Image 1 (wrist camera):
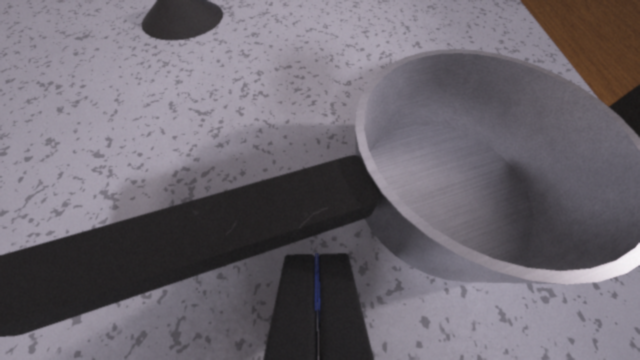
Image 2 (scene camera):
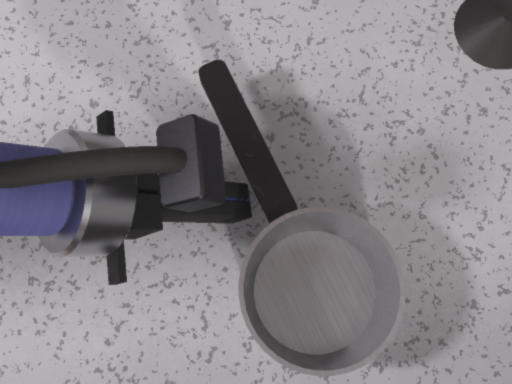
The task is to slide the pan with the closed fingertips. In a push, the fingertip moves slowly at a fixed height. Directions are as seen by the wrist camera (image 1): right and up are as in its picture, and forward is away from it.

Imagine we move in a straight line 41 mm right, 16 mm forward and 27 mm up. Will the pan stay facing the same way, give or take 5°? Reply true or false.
true
